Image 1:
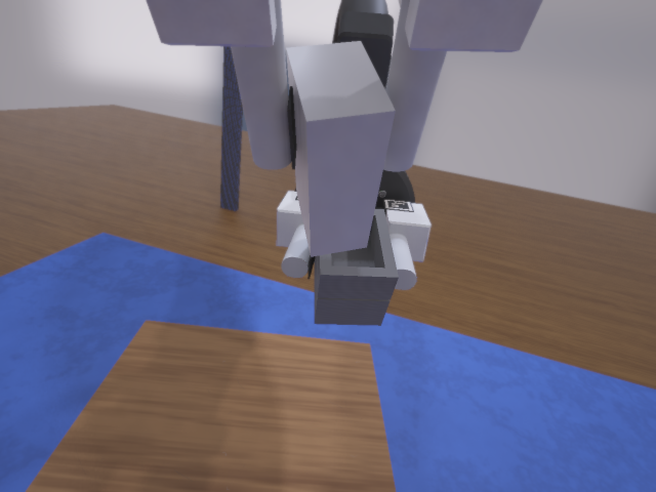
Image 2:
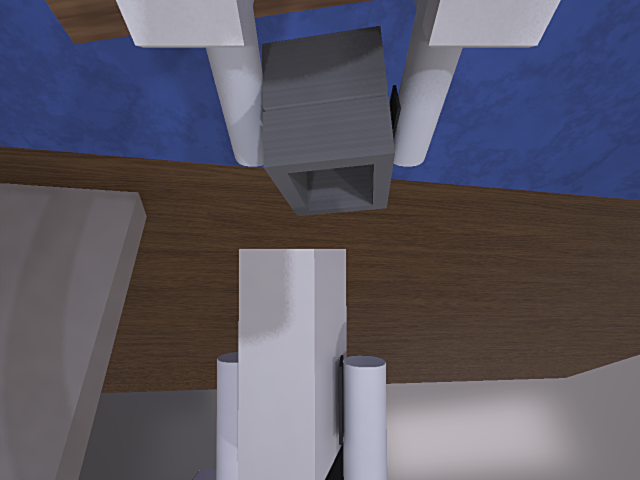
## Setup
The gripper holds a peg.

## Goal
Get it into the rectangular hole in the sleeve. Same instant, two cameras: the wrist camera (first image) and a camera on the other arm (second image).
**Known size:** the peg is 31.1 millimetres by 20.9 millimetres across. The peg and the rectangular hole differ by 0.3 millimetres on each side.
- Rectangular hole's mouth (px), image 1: (355, 238)
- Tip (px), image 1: (329, 218)
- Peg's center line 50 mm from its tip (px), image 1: (335, 107)
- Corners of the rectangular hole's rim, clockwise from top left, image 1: (329, 213), (375, 215), (385, 267), (331, 265)
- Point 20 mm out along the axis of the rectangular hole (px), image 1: (362, 202)
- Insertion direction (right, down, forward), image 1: [-0.09, 0.71, 0.70]
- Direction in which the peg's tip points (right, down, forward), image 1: [-0.02, 0.56, 0.83]
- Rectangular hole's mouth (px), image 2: (335, 191)
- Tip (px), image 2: (298, 249)
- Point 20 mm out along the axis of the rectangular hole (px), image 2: (340, 259)
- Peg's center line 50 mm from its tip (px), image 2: (298, 422)
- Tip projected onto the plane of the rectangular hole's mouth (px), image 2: (296, 200)
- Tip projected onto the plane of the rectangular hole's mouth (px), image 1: (326, 245)
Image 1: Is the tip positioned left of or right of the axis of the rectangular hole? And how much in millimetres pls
Left, 11.5 mm
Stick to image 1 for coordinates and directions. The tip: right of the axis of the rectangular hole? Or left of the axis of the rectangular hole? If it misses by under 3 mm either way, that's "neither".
Left
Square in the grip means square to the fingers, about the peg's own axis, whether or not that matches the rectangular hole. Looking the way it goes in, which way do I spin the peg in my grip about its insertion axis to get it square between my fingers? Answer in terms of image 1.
Clockwise
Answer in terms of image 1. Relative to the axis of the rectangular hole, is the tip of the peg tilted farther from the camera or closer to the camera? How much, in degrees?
Farther, 12 degrees
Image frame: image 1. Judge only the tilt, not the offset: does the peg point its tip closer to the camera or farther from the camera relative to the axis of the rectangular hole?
Farther
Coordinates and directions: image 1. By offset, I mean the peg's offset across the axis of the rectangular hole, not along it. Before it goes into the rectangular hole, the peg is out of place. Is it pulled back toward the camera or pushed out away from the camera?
Pulled back
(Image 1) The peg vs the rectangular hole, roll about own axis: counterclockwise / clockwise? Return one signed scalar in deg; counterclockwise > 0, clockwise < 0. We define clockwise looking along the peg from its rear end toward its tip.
+11
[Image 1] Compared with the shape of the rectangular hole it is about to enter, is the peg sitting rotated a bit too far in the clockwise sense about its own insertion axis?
No
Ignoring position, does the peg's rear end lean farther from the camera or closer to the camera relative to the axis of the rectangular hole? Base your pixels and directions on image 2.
Farther
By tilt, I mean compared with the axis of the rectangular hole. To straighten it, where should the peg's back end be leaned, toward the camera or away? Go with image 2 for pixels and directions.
It should be leaned toward the camera.
